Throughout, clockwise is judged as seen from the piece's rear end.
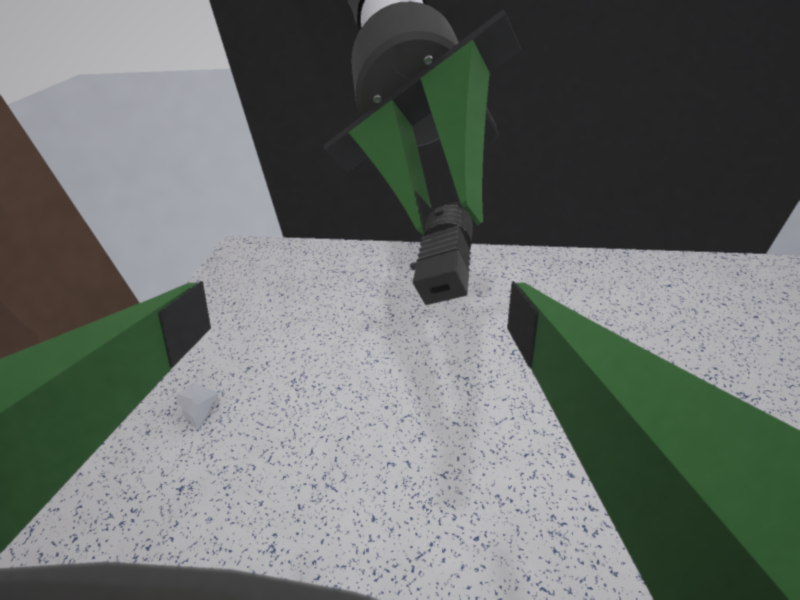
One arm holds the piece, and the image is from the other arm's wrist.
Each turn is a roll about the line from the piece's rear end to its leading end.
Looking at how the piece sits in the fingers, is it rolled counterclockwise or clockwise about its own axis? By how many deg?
9° counterclockwise
